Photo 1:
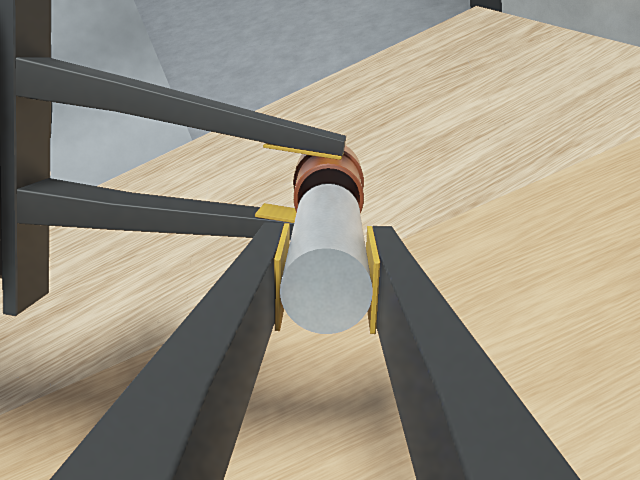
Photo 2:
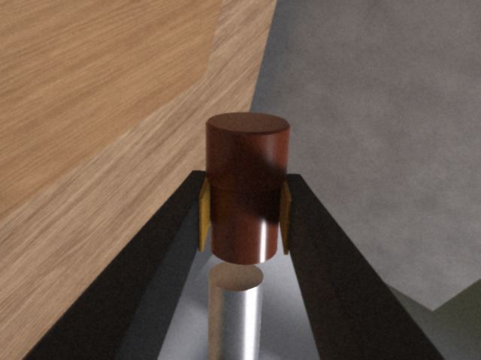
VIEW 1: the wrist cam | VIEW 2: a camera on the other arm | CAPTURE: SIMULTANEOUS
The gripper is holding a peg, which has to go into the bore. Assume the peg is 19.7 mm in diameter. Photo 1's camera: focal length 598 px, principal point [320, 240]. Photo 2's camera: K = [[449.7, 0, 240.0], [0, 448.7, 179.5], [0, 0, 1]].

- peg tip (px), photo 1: [328, 214]
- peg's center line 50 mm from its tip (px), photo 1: [326, 271]
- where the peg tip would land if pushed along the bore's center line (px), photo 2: [237, 246]
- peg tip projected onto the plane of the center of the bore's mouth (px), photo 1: [328, 205]

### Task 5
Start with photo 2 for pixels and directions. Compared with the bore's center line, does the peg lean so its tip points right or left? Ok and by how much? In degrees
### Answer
0 degrees
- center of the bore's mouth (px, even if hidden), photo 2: [243, 247]
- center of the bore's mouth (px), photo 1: [328, 199]
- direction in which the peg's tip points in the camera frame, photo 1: [0.02, -0.30, 0.95]
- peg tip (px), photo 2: [236, 275]
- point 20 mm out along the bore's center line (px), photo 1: [328, 214]

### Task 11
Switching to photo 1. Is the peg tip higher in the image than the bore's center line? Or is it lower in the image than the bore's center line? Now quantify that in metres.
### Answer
lower, 0.0023 m

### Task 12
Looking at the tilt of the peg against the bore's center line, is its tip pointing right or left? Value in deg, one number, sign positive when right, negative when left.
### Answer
+1

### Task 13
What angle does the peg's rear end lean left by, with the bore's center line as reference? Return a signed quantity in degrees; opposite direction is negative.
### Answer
+1
